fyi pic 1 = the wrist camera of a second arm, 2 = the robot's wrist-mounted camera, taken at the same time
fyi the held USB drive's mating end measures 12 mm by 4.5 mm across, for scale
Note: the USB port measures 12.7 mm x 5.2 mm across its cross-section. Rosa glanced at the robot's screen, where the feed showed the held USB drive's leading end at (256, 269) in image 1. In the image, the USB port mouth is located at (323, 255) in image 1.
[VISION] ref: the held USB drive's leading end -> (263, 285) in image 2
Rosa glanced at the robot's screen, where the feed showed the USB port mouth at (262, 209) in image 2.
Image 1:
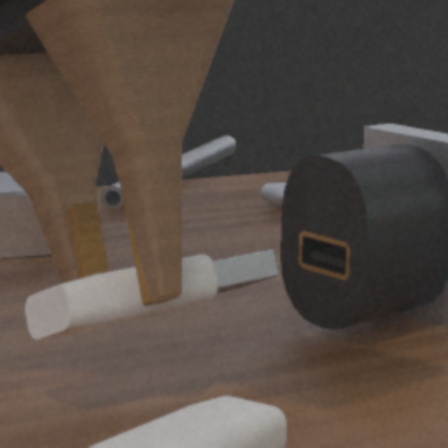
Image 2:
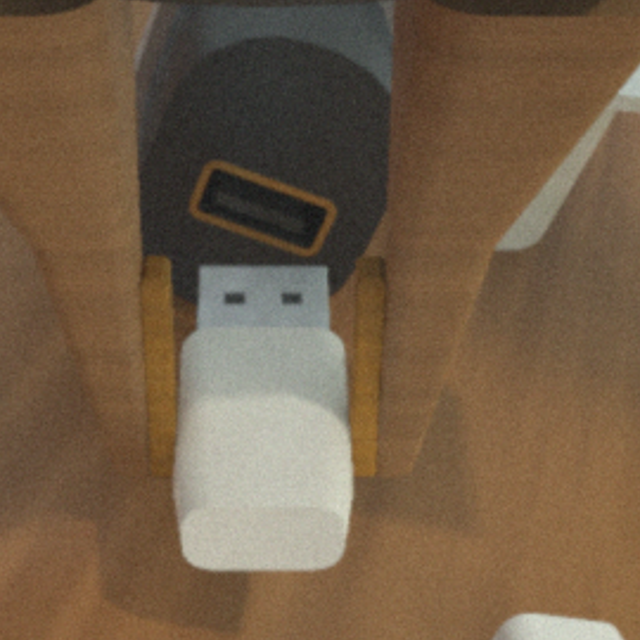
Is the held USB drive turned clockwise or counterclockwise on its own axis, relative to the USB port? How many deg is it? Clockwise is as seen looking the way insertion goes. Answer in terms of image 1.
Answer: counterclockwise, 22°
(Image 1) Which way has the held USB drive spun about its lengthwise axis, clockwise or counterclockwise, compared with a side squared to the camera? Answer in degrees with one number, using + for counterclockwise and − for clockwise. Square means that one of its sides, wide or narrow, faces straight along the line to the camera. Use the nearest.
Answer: 4
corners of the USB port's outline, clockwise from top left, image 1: (302, 235), (347, 247), (346, 276), (301, 263)
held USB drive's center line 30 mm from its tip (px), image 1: (87, 304)
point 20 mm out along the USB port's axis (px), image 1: (226, 275)
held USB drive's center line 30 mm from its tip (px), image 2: (263, 488)
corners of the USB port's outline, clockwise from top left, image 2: (213, 166), (330, 209), (310, 250), (195, 209)
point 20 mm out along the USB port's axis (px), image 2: (262, 321)
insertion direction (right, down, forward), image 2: [0.00, -0.71, 0.70]
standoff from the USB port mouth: 0.0140 m
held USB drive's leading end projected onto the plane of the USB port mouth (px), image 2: (263, 209)
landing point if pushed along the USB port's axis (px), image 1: (324, 255)
